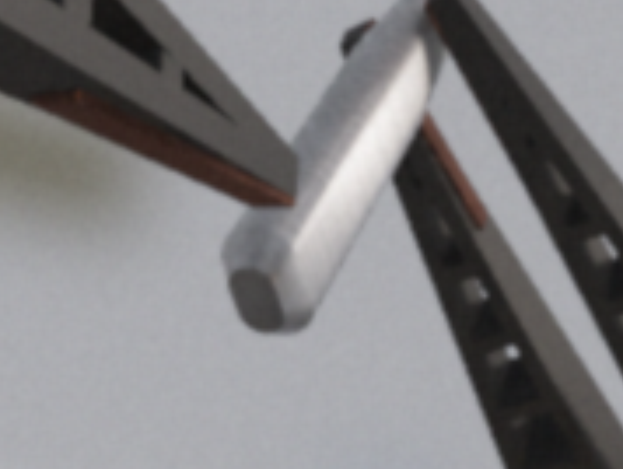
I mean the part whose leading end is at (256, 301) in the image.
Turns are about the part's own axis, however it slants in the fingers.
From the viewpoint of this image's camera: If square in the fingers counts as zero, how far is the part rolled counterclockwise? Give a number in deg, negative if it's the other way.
-12
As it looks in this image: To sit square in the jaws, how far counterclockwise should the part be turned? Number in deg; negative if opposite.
12
